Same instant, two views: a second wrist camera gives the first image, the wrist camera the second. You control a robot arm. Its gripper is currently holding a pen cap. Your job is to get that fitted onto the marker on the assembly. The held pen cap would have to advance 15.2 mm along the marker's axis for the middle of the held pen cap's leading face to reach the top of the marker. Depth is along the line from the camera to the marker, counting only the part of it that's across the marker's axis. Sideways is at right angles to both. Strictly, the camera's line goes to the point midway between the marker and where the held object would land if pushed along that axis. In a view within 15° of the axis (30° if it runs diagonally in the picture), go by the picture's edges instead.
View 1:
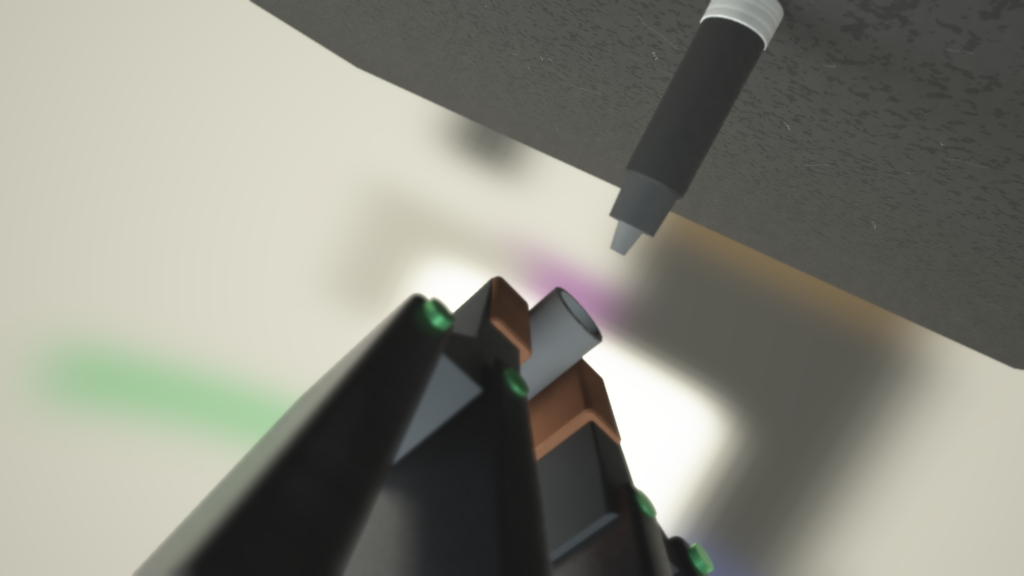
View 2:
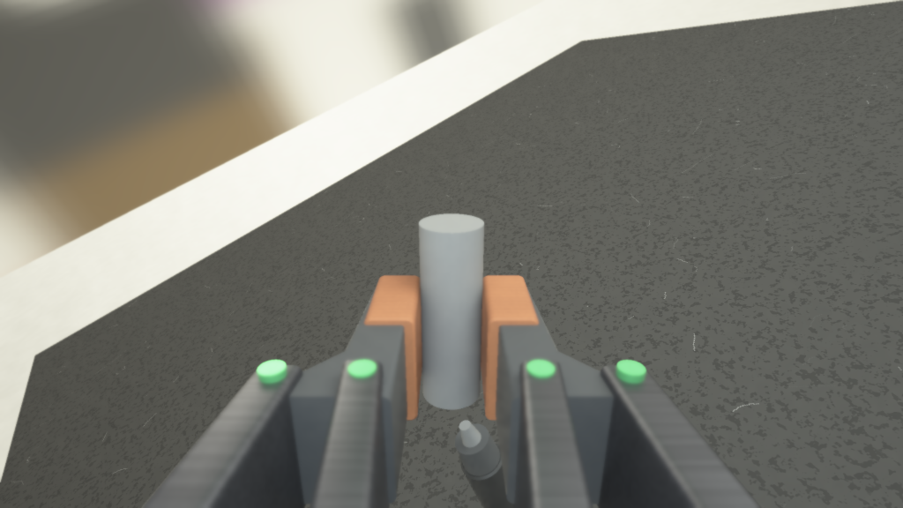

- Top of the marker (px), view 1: (617, 252)
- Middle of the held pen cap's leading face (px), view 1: (580, 313)
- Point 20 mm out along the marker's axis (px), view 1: (573, 333)
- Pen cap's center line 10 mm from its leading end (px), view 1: (545, 341)
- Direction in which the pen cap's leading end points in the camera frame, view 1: [0.73, -0.64, -0.24]
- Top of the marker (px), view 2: (464, 425)
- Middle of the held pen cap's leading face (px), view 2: (451, 392)
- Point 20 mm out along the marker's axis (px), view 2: (440, 377)
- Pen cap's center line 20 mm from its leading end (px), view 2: (451, 326)
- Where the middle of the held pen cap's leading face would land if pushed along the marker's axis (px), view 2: (469, 427)
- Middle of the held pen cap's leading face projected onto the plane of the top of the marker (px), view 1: (613, 250)

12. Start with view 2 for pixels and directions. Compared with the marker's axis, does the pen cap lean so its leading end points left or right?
Left

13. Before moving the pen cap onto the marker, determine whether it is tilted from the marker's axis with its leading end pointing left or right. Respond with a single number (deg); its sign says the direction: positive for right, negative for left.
-22

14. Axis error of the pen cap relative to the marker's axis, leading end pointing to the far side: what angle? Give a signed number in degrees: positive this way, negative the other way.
-4

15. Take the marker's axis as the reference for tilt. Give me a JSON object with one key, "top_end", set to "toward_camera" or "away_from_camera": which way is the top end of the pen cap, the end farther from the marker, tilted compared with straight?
{"top_end": "away_from_camera"}

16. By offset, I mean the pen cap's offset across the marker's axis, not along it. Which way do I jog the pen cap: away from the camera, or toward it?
away

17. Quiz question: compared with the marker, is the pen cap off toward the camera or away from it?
Toward it

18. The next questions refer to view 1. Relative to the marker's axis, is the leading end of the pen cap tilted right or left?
Right

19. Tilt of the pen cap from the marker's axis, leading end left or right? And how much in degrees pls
22 degrees right
